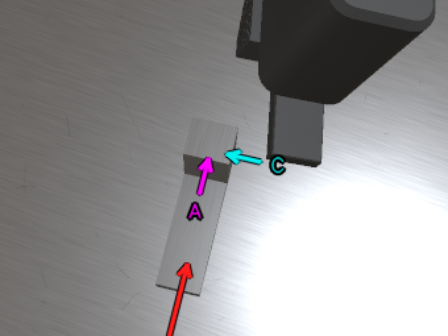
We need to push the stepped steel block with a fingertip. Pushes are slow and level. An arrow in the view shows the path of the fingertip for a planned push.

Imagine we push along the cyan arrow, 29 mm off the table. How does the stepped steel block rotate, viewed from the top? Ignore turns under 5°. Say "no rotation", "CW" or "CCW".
CCW
